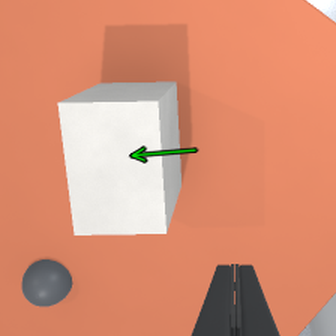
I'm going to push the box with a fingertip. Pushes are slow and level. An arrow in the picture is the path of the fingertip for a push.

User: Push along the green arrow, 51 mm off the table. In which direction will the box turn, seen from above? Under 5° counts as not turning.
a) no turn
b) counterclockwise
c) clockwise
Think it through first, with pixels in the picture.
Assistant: The push goes from [195, 150] to [132, 155].
In the picture, it goes mostly left.
The center of mass is at [130, 151]. Projected to the push's height, it's at [127, 155].
The push's line passes through the center of mass.
Pushing left, through the center of mass, slides it with almost no turn.
Answer: a
